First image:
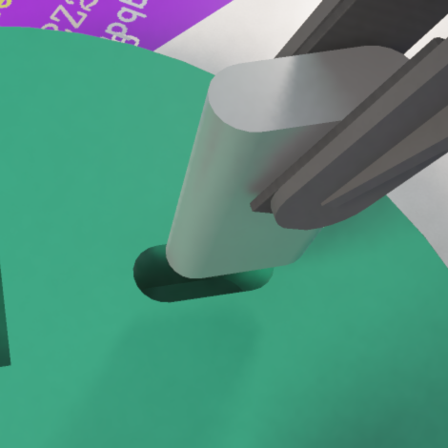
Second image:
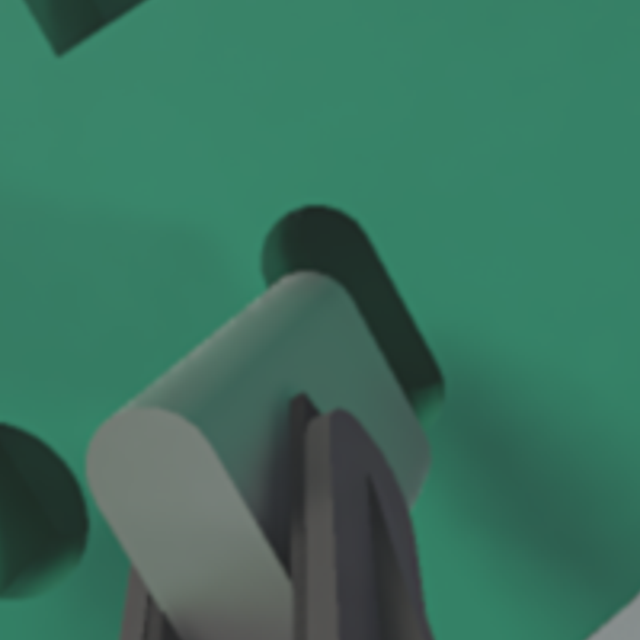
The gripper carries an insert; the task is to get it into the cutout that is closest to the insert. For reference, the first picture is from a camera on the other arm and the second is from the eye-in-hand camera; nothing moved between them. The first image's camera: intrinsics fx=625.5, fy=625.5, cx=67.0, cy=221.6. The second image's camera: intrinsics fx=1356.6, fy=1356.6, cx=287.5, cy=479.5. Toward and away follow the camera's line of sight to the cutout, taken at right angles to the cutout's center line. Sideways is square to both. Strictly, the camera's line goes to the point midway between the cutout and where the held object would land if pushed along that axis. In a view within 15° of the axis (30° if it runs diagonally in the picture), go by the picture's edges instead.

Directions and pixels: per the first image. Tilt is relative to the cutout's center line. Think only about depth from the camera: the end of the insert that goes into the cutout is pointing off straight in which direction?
Away from the camera

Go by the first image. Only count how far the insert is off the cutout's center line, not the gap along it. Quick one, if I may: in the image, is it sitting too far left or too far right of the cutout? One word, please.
right

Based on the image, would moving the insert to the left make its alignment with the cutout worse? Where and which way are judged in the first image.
No

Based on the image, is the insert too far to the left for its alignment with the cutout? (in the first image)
No
